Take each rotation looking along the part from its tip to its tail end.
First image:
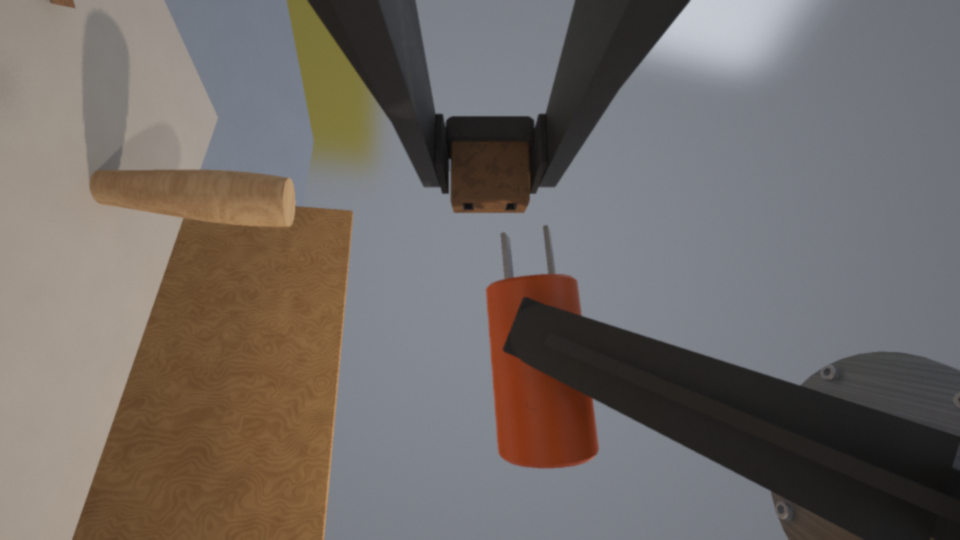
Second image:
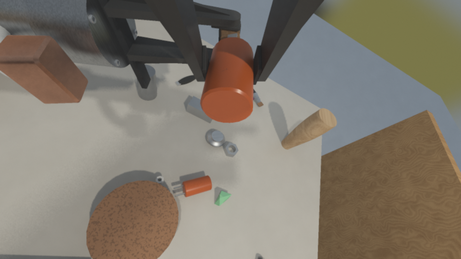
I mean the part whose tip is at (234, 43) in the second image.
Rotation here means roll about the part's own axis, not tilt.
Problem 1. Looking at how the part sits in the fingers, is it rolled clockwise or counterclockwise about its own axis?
Clockwise
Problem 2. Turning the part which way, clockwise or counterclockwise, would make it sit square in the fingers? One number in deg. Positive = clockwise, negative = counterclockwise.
-13
